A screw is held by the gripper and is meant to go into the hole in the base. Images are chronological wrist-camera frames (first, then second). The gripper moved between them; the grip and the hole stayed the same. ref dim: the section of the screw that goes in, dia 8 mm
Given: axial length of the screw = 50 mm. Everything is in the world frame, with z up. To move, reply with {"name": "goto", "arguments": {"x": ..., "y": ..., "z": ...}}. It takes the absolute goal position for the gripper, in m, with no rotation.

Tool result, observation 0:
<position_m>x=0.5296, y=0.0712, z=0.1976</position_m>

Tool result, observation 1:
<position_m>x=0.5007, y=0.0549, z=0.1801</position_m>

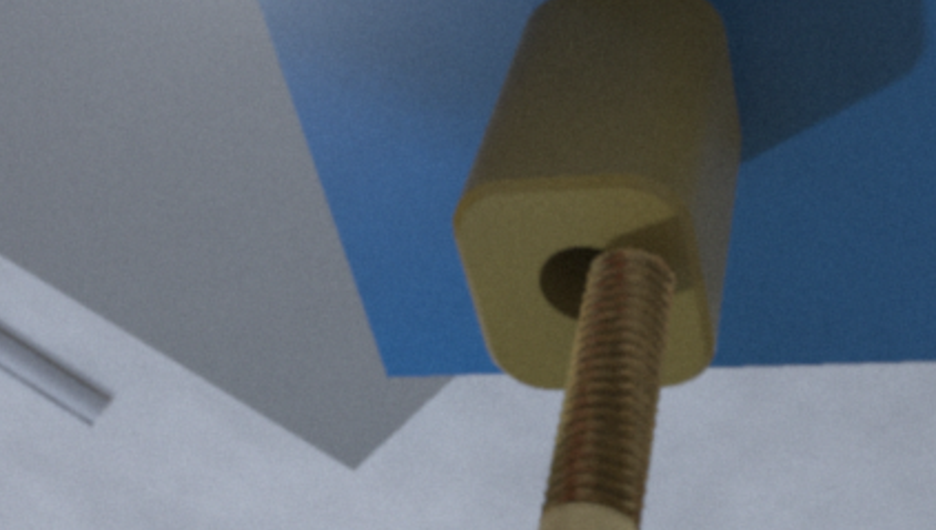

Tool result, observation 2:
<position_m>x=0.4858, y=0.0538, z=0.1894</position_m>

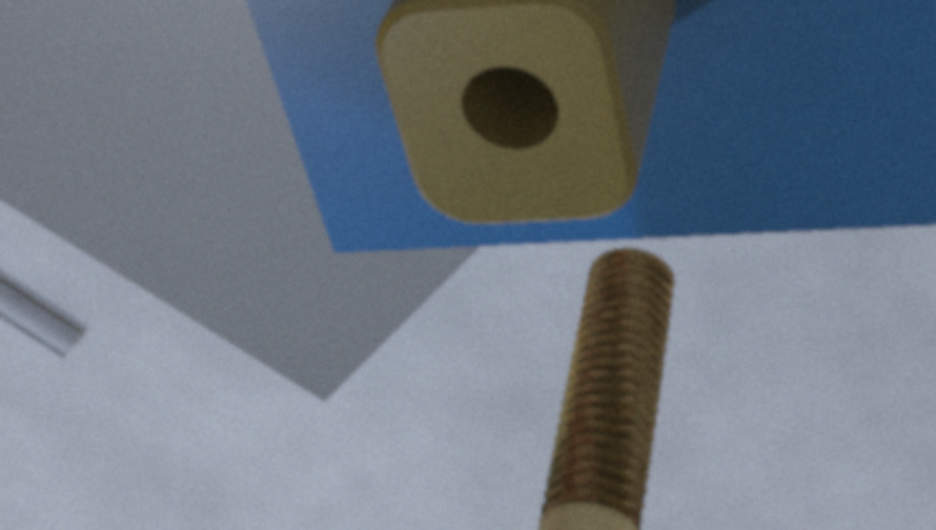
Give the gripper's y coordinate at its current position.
0.0538
